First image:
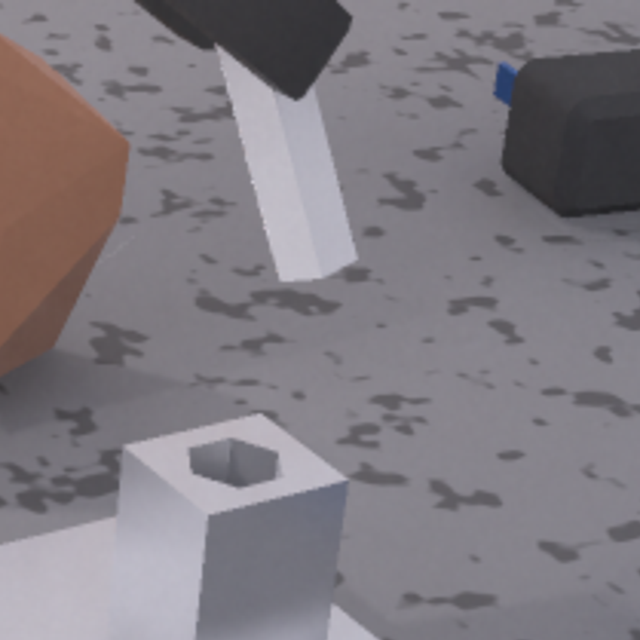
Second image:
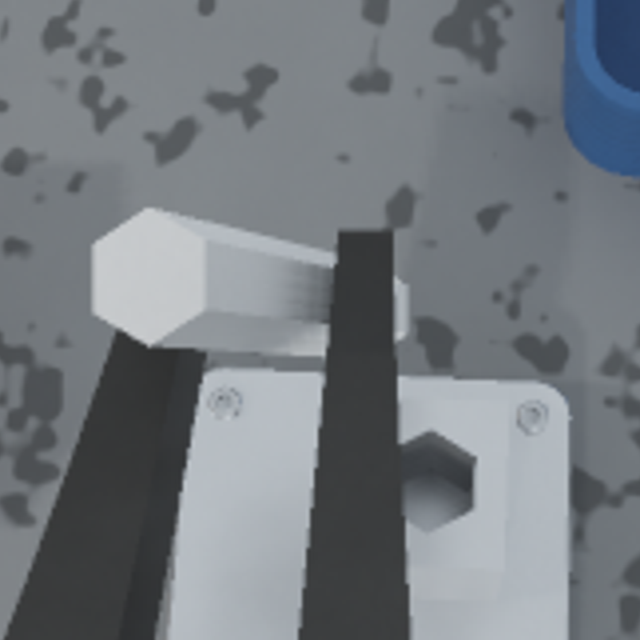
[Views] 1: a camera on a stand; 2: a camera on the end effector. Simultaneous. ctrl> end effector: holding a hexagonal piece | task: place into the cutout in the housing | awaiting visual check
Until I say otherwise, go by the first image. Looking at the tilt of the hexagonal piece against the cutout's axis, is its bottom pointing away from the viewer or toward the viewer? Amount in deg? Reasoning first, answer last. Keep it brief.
If it were straight, the hexagonal piece would be seen about 66° from end-on
It's seen about 69° from end-on
Its back end leans 69 - 66 = 3° away from the viewer, so its bottom points toward the viewer
Answer: Toward, 3°
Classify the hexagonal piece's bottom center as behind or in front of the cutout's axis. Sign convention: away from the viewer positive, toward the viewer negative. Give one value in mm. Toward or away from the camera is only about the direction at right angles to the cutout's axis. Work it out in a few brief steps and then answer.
Bottom at (316, 263), cutout at (235, 462)
Gap along the axis ≈ 20.2 mm
Pushed straight in, it lands at (297, 411)
Its miss has a component of 57.8 px away from the viewer
Scale that way ≈ 3.78 px/mm
Offset = 57.8 / 3.78 = 15.3 mm
Answer: 15.3
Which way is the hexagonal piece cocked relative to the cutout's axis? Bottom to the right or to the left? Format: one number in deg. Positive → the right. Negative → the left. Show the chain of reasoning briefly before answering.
Bottom at (316, 263)
20 mm back along its center line: (275, 108)
If it were straight, that would be at (335, 105)
The difference has a component of 59.4 px to the left
At about 8.53 px/mm, that's 59.4 / 8.53 = 7.0 mm
Its back end leans asin(7.0 / 20) = 20° that way, so its bottom points to the right
Answer: 20
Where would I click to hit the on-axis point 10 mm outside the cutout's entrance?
(243, 388)
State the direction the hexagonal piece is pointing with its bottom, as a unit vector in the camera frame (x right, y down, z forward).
[0.28, 0.83, 0.48]
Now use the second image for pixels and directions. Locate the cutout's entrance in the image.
(429, 481)
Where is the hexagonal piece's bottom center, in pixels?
(366, 310)
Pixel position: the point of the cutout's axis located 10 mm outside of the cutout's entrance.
(429, 463)
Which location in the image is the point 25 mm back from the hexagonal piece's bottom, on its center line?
(297, 299)
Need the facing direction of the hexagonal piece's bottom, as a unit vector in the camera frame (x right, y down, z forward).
[0.25, 0.06, 0.97]
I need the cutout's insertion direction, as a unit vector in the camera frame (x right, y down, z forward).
[0.00, 0.31, 0.95]
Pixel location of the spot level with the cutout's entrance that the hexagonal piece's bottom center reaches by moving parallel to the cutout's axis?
(370, 359)
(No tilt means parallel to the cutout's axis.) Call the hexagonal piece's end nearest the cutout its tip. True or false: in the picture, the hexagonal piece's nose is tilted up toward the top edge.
True
